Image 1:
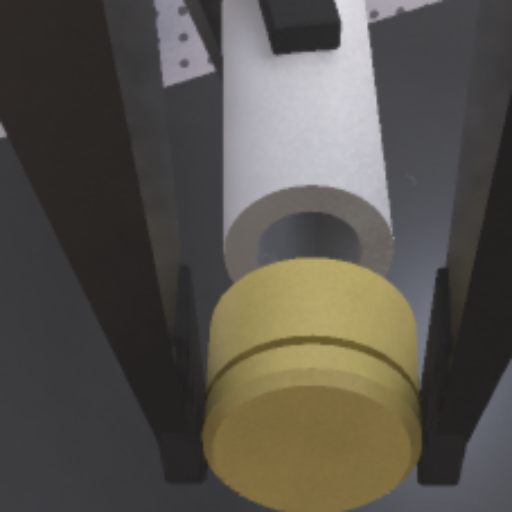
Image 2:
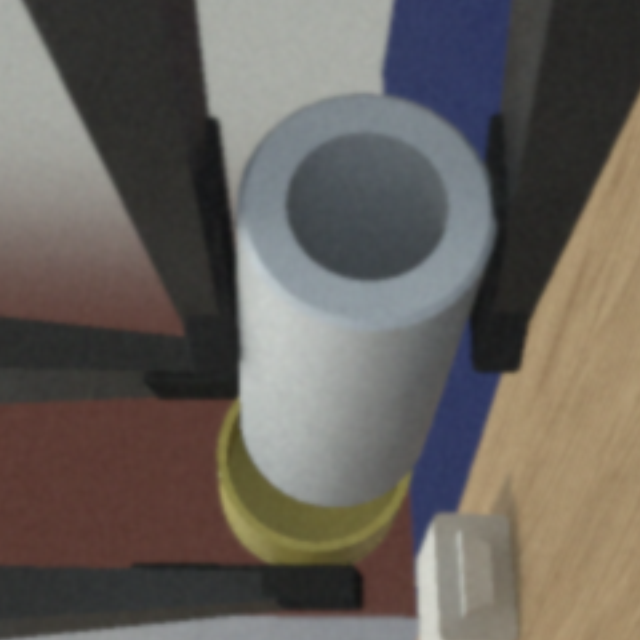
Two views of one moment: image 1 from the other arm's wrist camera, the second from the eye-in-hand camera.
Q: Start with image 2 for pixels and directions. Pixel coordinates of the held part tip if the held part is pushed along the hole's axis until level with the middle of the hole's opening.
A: (328, 450)

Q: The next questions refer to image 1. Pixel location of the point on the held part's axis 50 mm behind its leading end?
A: (297, 75)

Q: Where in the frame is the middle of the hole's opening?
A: (313, 336)

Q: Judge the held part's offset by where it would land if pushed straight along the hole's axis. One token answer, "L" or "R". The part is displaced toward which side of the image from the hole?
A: L

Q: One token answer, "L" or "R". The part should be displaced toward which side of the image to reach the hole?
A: R

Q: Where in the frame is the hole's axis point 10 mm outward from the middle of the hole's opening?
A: (313, 291)

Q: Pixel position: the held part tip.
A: (308, 253)

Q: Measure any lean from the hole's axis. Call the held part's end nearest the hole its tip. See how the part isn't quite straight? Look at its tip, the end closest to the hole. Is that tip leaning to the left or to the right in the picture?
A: Right

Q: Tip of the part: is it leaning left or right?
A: Right.

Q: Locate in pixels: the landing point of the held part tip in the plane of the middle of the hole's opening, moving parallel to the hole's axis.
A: (307, 345)

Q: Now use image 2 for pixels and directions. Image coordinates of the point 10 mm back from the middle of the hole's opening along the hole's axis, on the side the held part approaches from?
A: (317, 439)

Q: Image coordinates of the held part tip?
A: (334, 416)

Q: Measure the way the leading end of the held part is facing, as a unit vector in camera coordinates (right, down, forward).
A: [-0.04, 0.33, 0.94]

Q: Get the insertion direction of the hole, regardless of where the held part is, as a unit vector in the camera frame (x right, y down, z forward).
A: [-0.04, 0.28, 0.96]

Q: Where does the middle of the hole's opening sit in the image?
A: (315, 454)

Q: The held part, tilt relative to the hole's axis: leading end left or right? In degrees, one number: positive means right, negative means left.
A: -0.1
